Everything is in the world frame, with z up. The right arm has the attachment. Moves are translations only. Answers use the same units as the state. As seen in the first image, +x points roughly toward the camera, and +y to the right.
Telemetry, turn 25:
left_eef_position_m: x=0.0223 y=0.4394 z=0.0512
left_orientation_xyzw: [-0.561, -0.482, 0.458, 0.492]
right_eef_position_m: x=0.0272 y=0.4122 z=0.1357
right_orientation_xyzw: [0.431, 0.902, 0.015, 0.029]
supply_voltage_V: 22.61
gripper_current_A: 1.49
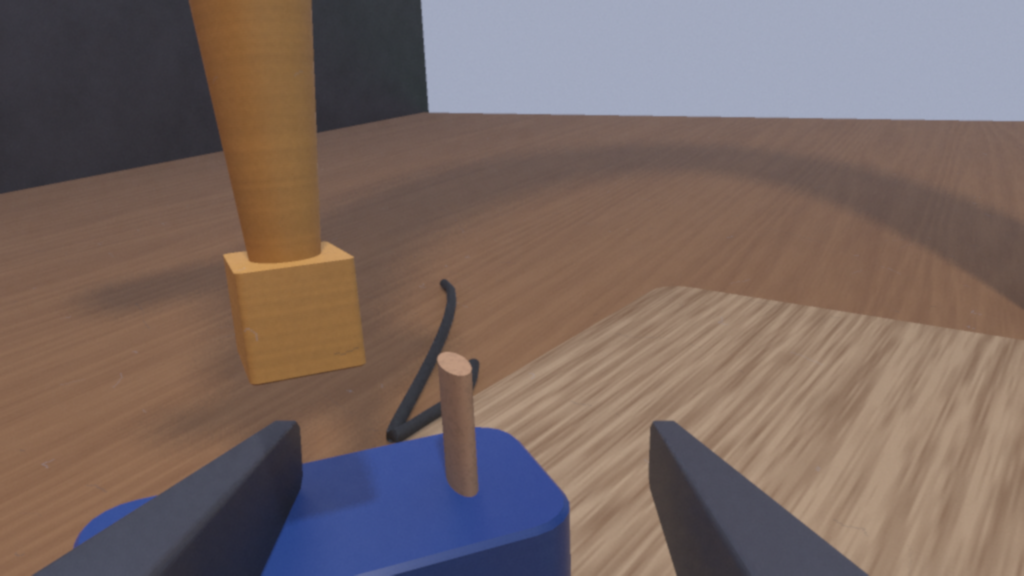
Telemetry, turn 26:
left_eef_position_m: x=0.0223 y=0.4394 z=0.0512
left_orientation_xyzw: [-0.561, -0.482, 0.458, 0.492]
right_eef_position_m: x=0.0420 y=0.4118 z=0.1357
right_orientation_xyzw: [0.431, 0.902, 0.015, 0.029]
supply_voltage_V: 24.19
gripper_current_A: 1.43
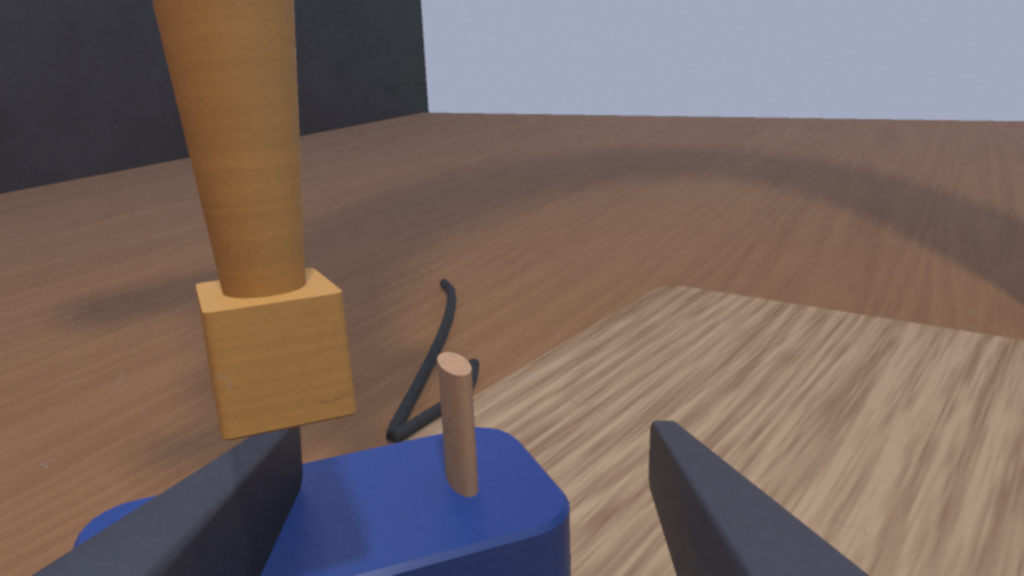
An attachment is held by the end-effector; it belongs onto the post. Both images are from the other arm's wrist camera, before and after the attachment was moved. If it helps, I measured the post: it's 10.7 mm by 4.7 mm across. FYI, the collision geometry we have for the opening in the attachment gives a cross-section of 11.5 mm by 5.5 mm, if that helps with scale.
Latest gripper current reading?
1.43 A
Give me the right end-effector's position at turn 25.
x=0.0272 y=0.4122 z=0.1357
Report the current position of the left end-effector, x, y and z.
x=0.0223 y=0.4394 z=0.0512
